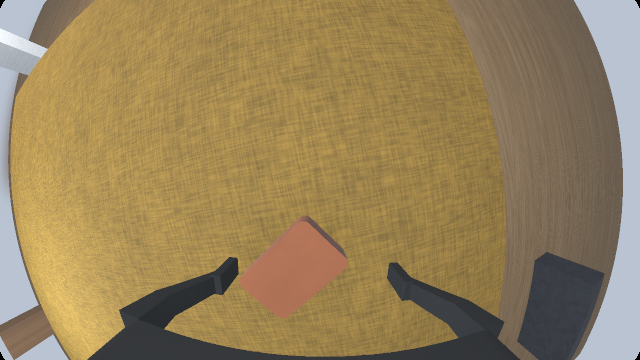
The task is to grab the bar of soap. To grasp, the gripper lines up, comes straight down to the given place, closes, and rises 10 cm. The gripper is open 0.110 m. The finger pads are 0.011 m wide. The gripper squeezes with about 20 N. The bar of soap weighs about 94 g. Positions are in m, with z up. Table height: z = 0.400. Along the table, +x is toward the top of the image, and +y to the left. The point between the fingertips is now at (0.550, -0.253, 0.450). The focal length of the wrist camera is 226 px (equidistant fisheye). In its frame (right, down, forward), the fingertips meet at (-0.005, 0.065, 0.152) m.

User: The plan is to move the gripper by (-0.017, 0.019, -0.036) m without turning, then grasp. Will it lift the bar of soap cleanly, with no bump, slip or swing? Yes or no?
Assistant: Yes

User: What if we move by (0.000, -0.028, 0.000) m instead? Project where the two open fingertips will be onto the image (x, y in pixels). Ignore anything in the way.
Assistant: (274, 268) and (421, 267)

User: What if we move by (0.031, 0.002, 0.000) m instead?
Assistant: (232, 225) and (388, 231)

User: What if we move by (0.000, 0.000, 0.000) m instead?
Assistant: (238, 266) and (387, 270)

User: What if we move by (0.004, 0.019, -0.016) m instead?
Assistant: (222, 251) and (358, 259)

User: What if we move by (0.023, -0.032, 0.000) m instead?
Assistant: (279, 238) and (429, 238)

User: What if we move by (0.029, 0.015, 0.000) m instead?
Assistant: (215, 227) and (369, 235)
